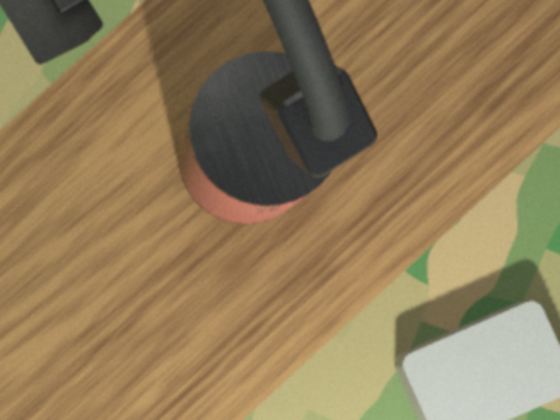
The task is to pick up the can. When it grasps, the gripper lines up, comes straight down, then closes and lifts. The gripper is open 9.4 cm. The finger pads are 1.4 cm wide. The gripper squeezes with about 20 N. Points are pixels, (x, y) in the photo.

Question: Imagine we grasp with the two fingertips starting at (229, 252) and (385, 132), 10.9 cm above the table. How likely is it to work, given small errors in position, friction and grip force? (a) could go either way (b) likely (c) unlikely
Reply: c
